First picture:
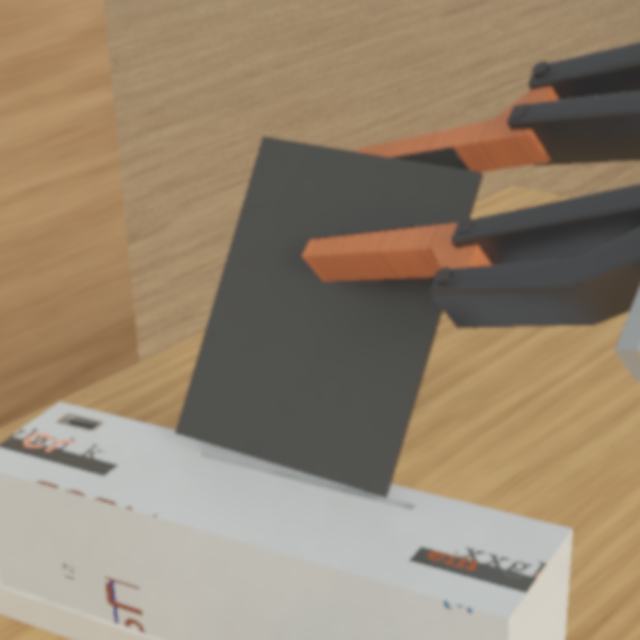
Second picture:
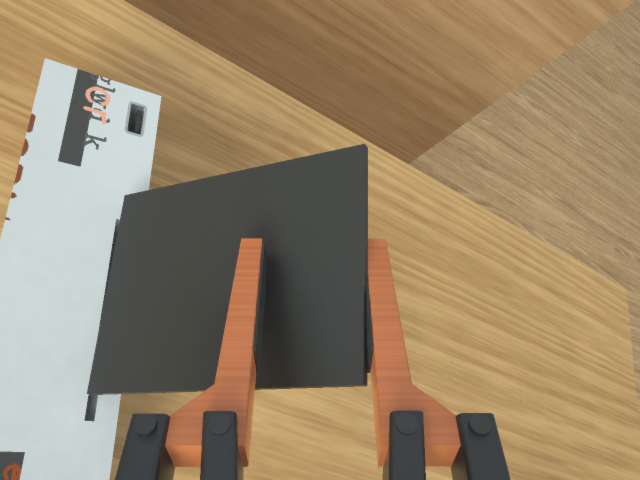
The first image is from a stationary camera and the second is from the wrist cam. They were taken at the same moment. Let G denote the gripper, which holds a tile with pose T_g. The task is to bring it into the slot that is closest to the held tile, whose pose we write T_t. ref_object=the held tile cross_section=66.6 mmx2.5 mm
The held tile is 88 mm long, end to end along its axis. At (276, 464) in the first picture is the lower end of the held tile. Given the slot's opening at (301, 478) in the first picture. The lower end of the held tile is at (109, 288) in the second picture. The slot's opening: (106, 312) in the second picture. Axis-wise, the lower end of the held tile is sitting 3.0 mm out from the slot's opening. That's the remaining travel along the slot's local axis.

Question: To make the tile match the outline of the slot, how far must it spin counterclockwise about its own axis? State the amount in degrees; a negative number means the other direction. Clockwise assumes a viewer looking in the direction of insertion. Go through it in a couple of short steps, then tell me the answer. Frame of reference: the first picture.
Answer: Across its lower end, its midline runs from (177, 434) to (384, 497)
Matched to the slot, that would run from (176, 434) to (384, 497)
So it's rolled about 1° clockwise
Final answer: 1

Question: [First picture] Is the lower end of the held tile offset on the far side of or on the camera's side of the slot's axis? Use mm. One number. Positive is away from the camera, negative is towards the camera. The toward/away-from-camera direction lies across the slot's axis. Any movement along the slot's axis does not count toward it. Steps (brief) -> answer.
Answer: The first picture: lower end at (276, 464), slot at (301, 478)
The second picture: lower end at (109, 288), slot at (106, 312)
Let g be the gap along the axis, d the offset away from the first picture's camera, and s the offset to the right in the first picture
s ≈ -6.6 mm
In the first picture it looks 4.1 mm out along the axis: 0.86 g + 0.51 d + 0.01 s = 4.1
In the second picture it looks 6.5 mm out along the axis: 0.31 g + 0.83 d - 0.46 s = 6.5
Solving: g = 3.0 mm, d = 3.0 mm
Final answer: 3.0

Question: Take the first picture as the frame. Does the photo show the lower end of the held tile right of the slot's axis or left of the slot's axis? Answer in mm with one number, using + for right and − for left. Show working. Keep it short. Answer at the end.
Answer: Lower end at (276, 464), slot at (301, 478)
Gap along the axis ≈ 3.0 mm
Pushed straight in, it lands at (276, 474)
Its miss has a component of 24.0 px left
Scale that way ≈ 3.66 px/mm
Offset = 24.0 / 3.66 = 6.6 mm
Final answer: -6.6

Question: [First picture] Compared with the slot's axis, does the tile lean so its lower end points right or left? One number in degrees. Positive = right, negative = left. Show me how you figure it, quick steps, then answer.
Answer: Lower end at (276, 464)
50 mm back along its center line: (328, 289)
If it were straight, that would be at (268, 296)
The difference has a component of 61.6 px right
At about 3.79 px/mm, that's 61.6 / 3.79 = 16.3 mm
Its top leans asin(16.3 / 50) = 19° that way, so its lower end points left
Final answer: -19

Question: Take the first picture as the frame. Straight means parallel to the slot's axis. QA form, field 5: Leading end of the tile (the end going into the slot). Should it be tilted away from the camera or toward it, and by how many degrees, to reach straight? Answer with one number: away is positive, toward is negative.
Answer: 29°

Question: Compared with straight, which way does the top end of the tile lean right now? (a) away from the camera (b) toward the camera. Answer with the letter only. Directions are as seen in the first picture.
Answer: a

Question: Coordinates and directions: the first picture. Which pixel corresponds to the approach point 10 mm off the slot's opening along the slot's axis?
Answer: (299, 446)

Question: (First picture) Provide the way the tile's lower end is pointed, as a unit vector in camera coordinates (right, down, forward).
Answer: [-0.28, 0.96, 0.01]

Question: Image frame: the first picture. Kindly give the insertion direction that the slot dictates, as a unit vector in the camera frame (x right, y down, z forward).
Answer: [0.07, 0.88, 0.48]

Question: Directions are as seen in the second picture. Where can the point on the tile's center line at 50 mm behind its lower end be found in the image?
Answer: (240, 271)

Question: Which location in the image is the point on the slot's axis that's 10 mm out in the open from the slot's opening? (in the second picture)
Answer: (113, 304)

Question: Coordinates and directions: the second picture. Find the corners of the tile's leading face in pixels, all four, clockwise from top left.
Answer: (123, 196), (129, 199), (92, 393), (86, 392)

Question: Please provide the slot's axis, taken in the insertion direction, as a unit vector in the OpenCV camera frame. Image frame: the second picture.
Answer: [-0.51, 0.35, 0.78]

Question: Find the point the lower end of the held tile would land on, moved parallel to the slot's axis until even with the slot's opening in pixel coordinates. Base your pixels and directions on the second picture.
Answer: (107, 291)
